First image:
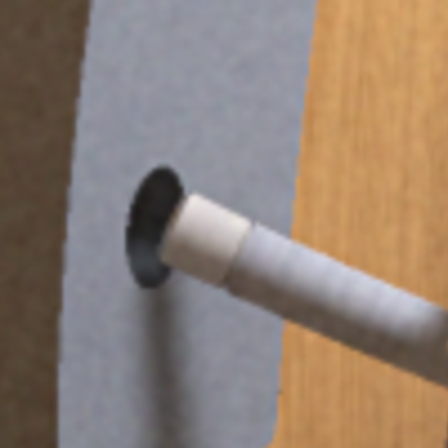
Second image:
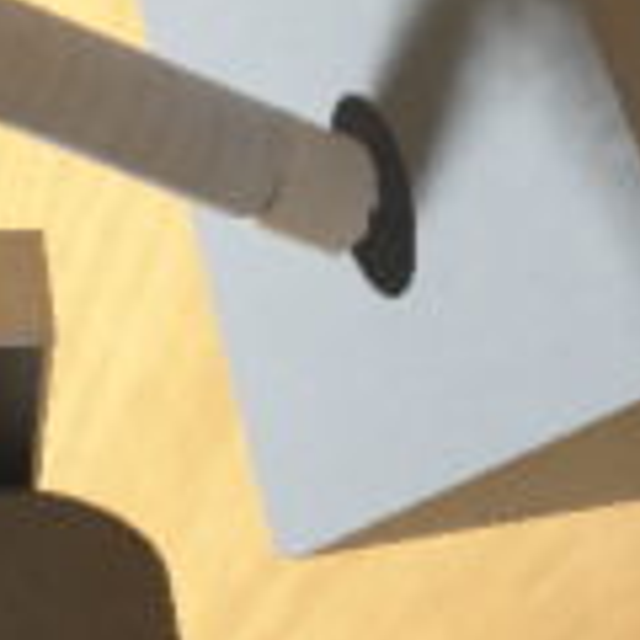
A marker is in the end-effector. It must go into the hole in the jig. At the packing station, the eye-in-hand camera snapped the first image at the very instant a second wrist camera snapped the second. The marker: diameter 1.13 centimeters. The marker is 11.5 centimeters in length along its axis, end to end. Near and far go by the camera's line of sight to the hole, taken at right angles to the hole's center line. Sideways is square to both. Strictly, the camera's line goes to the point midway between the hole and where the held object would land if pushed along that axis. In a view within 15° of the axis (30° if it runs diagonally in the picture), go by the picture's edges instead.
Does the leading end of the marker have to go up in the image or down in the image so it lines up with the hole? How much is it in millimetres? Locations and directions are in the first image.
0.7 mm down

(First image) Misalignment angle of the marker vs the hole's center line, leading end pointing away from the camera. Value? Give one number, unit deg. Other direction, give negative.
-23

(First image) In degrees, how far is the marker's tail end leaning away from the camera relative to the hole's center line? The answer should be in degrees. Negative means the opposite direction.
23

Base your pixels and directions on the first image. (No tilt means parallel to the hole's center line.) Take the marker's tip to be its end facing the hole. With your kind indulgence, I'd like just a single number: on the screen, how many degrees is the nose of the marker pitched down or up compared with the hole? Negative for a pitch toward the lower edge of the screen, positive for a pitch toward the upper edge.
+17°

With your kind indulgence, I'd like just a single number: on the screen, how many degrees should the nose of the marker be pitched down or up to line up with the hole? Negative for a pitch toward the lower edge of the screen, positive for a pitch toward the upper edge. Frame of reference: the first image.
-17°
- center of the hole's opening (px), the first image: x=157, y=227
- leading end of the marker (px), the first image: x=170, y=224
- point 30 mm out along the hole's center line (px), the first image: x=345, y=256
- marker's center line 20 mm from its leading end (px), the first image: x=292, y=281
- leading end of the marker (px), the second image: x=346, y=201
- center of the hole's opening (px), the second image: x=370, y=193
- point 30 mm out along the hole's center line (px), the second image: x=75, y=232
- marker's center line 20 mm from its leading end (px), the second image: x=174, y=129
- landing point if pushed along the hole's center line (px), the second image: x=368, y=198
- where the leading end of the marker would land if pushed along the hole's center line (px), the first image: x=157, y=222

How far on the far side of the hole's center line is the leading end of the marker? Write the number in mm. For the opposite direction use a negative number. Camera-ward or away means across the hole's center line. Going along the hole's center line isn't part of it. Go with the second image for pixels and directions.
0.7

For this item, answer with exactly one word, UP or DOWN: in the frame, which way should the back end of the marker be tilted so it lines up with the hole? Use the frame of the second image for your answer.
DOWN

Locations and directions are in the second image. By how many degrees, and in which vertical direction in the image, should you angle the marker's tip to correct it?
24° up
